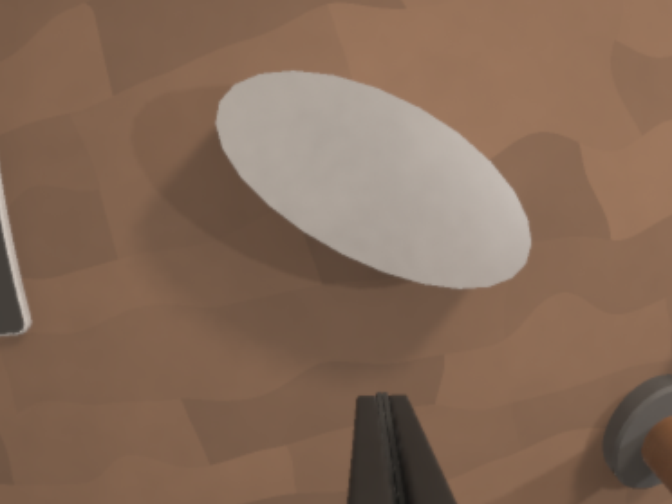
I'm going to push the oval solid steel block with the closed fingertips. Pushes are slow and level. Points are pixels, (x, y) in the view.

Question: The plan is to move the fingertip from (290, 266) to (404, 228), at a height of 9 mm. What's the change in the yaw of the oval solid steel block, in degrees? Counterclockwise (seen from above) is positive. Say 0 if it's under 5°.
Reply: 20
